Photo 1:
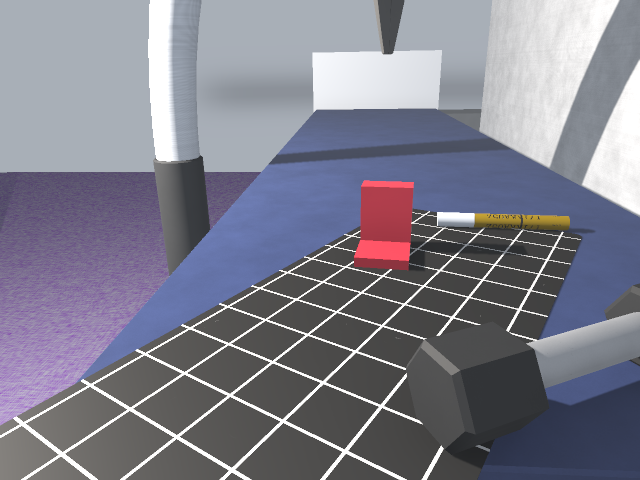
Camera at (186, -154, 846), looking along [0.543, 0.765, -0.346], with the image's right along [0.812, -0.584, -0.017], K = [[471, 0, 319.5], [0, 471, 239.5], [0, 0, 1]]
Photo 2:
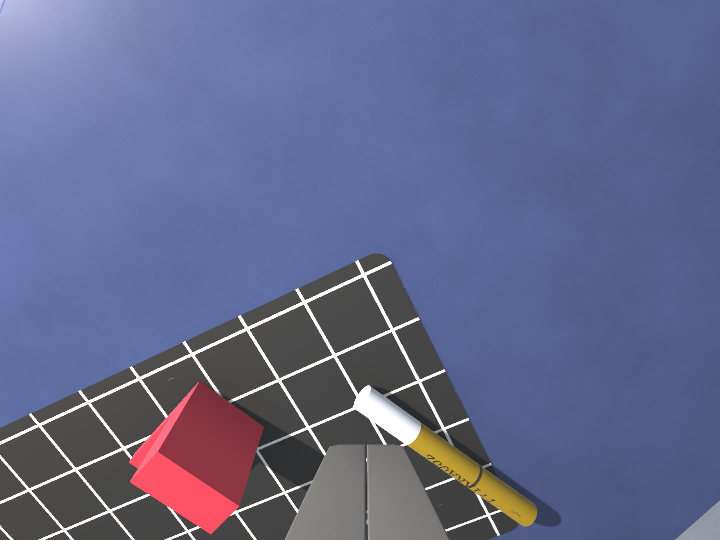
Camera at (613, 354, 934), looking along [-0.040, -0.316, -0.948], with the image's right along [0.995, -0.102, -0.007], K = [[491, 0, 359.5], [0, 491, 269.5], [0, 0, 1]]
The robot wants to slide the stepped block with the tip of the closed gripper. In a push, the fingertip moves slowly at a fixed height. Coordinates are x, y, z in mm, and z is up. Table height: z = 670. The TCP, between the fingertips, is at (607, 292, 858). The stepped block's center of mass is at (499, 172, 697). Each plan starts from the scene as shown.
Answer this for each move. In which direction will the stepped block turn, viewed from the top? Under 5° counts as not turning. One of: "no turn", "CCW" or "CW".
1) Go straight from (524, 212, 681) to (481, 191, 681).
CCW
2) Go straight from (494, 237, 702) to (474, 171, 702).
CCW
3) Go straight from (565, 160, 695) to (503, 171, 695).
no turn
